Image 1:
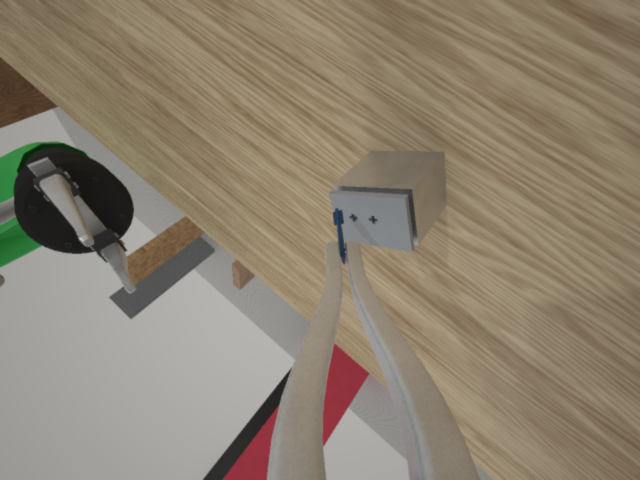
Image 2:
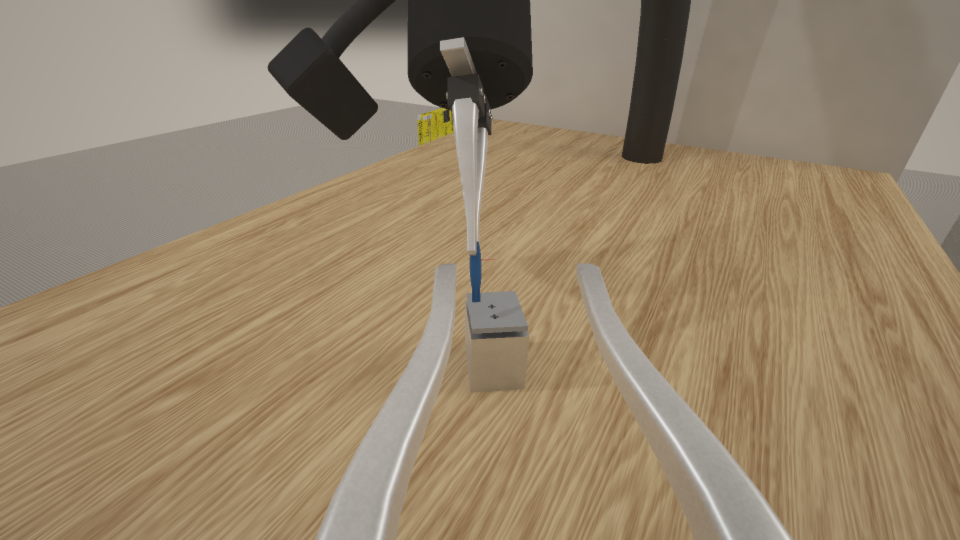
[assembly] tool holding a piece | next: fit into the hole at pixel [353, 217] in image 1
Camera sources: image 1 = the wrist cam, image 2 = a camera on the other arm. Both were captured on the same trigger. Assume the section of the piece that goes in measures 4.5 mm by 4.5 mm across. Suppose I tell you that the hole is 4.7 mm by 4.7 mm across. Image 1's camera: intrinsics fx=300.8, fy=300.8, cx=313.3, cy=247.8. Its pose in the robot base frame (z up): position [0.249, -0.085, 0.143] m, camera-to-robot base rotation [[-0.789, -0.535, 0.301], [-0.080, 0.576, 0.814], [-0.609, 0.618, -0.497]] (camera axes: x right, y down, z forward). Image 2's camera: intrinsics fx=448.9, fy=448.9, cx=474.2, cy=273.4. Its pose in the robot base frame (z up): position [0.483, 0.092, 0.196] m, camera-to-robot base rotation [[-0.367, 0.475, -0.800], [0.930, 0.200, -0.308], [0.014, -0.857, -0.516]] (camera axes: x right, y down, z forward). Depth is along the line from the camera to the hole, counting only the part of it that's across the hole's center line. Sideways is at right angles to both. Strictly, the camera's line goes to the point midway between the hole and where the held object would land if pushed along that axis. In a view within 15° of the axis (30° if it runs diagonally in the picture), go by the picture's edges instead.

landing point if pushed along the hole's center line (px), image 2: (476, 317)
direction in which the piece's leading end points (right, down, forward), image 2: [0.02, 0.99, -0.14]
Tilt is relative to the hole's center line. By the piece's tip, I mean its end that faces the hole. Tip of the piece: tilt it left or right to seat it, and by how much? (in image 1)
Right by 25°
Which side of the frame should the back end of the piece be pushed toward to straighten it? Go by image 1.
Left
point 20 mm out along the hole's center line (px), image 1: (333, 242)
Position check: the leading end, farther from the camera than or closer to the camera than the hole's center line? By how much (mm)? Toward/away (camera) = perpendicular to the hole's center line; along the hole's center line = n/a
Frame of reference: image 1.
closer, 7 mm
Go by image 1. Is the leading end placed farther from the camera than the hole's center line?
no
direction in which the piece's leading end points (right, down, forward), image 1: [0.00, -0.64, 0.77]
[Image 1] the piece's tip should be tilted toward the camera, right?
yes
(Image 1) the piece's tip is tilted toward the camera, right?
no
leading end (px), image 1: (337, 211)
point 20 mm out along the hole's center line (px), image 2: (495, 285)
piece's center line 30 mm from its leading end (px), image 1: (342, 253)
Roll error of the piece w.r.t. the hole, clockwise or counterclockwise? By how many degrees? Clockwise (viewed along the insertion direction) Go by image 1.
Unclear from this view: somewhere between 22 degrees clockwise and 12 degrees counterclockwise. A closer look or another angle would help.
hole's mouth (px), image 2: (494, 316)
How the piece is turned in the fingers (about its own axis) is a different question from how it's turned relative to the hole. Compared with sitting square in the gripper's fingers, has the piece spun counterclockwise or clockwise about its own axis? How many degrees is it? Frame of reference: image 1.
Hard to tell from this view: probably between 13 degrees clockwise and 21 degrees counterclockwise. I'd look again from closer, or from another side.
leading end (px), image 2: (476, 302)
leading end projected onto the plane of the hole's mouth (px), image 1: (348, 200)
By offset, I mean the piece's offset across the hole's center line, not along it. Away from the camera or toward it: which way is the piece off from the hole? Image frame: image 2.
toward
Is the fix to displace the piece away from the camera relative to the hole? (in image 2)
Yes
